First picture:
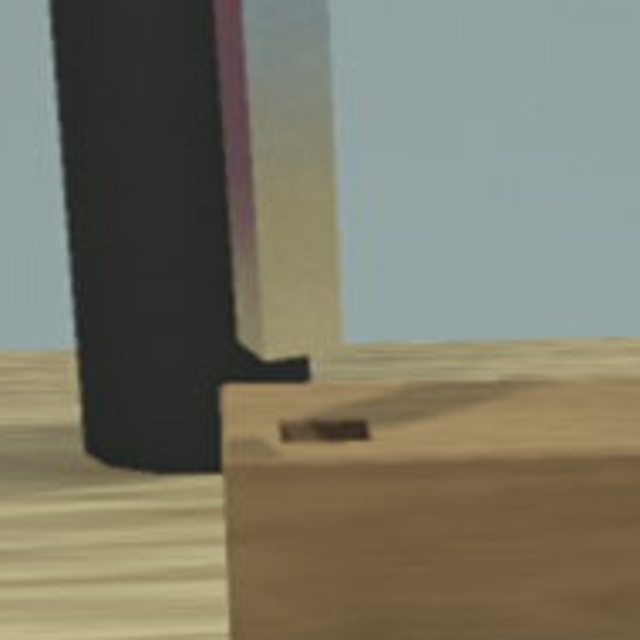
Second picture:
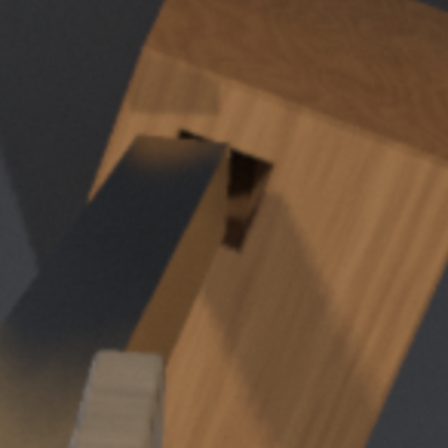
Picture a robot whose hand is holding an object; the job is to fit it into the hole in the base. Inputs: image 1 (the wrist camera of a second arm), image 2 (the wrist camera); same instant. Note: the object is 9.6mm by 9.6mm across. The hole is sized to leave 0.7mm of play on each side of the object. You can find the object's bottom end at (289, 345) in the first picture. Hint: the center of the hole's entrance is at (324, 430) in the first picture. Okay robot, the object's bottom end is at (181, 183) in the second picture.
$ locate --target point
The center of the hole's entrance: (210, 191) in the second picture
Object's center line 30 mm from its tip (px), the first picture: (274, 77)
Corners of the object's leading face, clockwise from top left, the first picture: (238, 340), (313, 330), (342, 350), (265, 360)
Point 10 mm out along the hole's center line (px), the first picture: (323, 350)
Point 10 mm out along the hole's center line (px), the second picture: (201, 226)
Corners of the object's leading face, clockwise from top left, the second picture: (137, 134), (230, 142), (225, 232), (133, 223)
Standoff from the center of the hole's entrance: 11 mm
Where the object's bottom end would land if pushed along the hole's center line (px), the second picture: (193, 146)
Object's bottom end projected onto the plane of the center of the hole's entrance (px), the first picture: (292, 438)
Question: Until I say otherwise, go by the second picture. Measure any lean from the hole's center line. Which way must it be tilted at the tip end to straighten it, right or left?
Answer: left
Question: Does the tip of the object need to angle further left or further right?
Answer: Further left
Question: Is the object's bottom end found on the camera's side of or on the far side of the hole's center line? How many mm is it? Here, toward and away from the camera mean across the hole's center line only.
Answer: Camera's side, 5 mm
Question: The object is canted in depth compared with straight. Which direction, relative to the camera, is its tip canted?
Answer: Away from the camera
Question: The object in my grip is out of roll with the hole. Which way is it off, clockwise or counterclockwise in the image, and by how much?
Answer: Counterclockwise, by 17°.
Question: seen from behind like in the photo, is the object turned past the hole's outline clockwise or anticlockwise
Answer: anticlockwise
